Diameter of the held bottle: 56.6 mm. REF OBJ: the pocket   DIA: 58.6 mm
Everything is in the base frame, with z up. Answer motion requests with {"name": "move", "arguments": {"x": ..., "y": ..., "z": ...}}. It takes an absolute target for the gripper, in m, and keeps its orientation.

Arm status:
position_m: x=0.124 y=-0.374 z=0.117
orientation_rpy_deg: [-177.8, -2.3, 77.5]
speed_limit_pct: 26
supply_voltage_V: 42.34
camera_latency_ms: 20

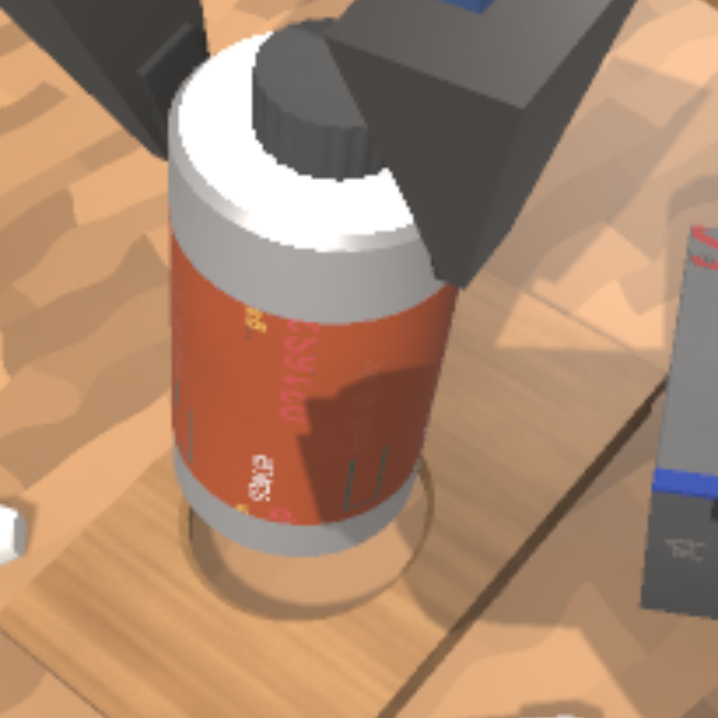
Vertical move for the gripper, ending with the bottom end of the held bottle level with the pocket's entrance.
{"name": "move", "arguments": {"x": 0.124, "y": -0.374, "z": 0.100}}
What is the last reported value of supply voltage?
42.34 V
